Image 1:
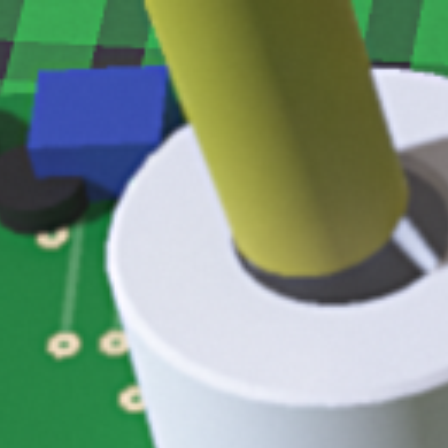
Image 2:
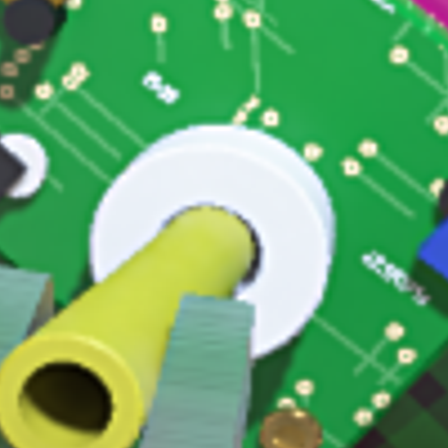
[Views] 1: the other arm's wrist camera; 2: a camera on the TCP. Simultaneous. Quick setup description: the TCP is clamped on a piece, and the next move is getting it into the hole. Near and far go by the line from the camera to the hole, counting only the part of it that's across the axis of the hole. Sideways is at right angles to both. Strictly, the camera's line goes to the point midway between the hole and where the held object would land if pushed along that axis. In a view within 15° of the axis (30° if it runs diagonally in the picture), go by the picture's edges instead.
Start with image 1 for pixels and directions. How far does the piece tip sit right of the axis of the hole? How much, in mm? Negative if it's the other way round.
-1.0

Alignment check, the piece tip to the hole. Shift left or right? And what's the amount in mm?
Right, 1.0 mm

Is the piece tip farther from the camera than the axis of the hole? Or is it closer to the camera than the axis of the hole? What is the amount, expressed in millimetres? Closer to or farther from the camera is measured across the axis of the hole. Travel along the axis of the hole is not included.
Closer, 0.4 mm

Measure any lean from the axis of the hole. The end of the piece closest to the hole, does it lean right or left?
It leans right.

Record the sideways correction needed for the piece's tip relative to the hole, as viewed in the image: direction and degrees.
Left, 6°

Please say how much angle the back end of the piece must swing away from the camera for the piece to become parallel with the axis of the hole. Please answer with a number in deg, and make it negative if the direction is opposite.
3
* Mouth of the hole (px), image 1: (345, 224)
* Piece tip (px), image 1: (318, 206)
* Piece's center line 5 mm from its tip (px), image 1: (290, 122)
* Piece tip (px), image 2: (207, 250)
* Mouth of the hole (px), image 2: (207, 257)
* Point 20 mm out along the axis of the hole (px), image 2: (178, 312)
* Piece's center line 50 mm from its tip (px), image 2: (124, 341)
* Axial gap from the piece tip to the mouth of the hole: 1.6 mm
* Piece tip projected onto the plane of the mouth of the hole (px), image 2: (209, 246)
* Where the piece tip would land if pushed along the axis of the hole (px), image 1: (324, 234)
